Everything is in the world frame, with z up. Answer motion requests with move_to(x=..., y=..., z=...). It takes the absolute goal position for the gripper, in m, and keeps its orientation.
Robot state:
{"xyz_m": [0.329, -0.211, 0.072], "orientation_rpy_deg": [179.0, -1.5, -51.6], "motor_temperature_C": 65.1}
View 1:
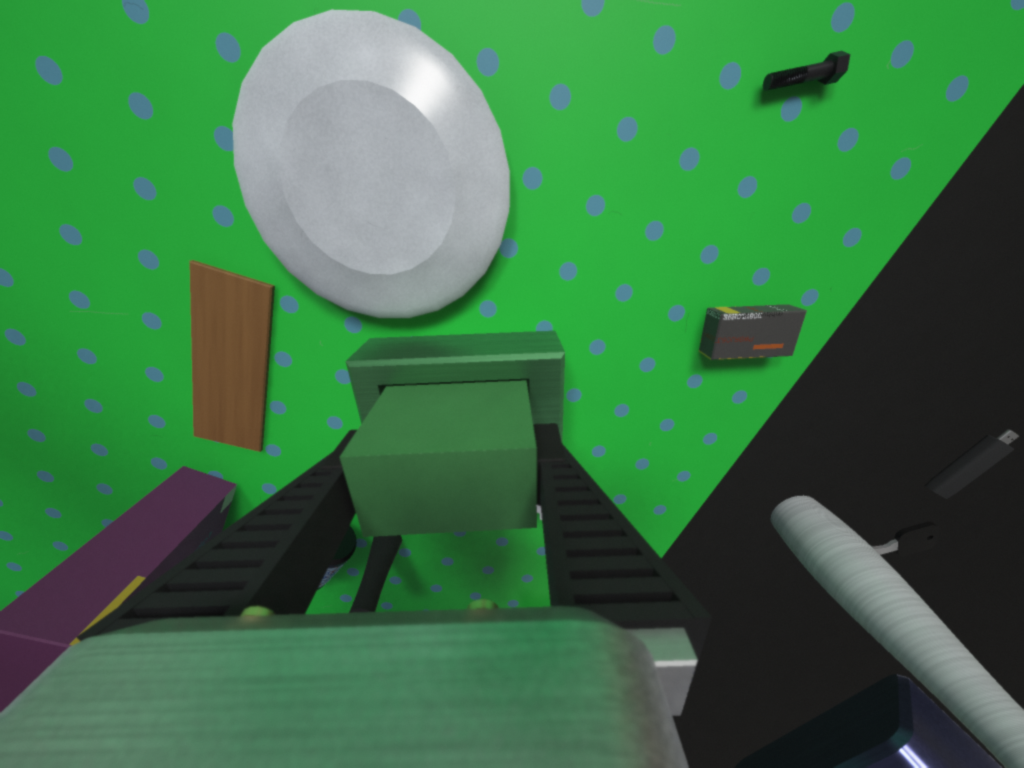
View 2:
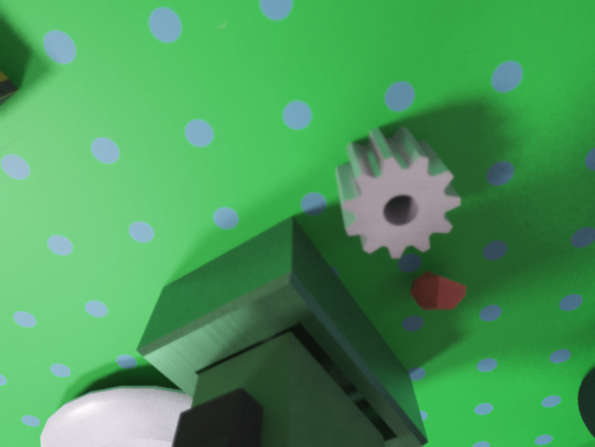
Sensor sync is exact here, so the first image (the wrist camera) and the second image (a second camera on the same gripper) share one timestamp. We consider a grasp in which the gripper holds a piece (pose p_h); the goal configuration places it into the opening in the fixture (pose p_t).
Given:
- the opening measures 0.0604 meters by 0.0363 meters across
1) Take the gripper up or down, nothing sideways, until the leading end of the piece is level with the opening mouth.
move_to(x=0.329, y=-0.211, z=0.072)
